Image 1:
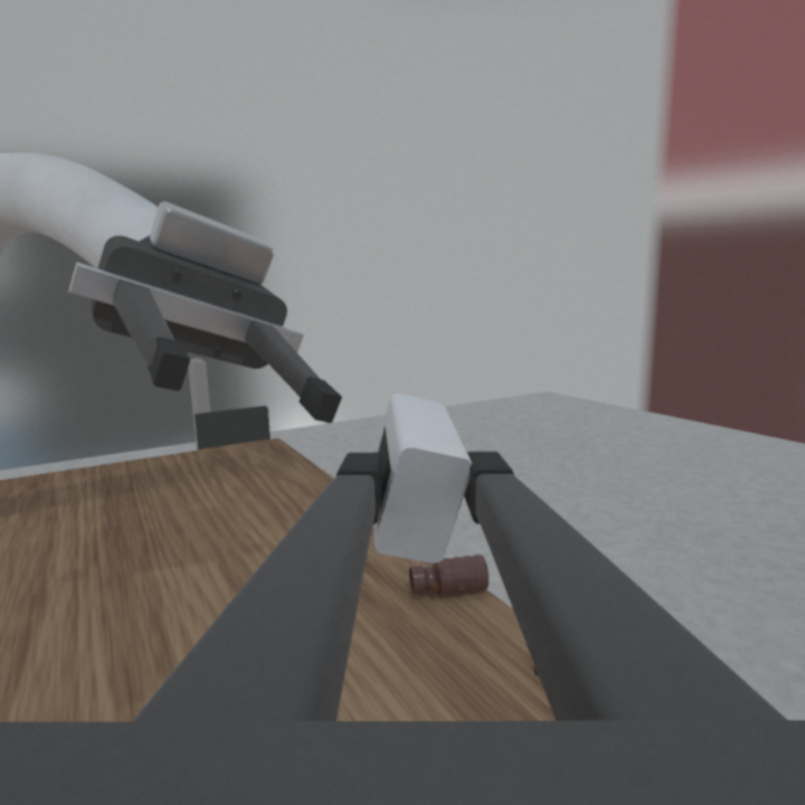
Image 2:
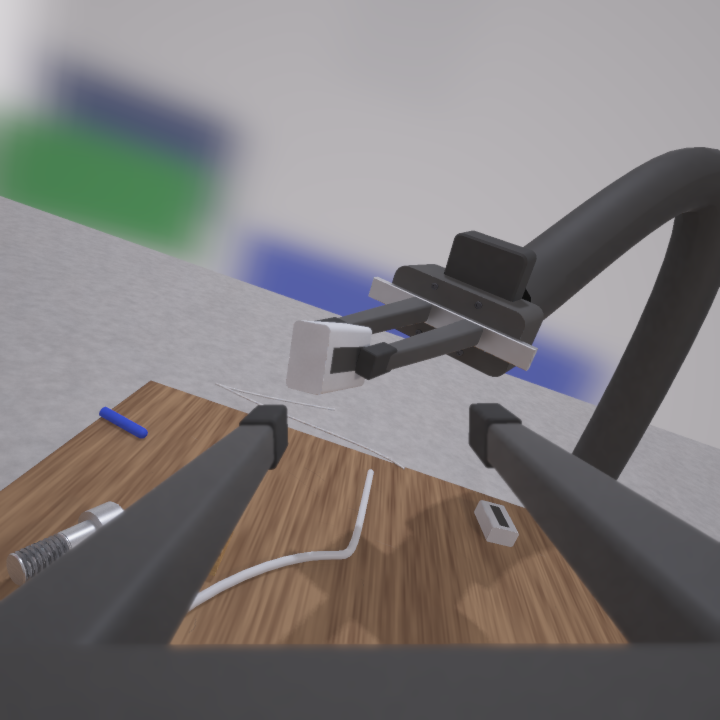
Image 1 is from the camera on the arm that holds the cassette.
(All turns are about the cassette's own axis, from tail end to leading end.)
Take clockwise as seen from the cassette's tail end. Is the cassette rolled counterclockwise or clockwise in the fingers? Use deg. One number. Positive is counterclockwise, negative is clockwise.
-15

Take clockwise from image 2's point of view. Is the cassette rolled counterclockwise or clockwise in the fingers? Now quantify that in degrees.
Counterclockwise, 15 degrees

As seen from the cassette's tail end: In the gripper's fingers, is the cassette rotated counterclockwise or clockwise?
Clockwise

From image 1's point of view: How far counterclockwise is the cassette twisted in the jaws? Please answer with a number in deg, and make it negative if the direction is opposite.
-15
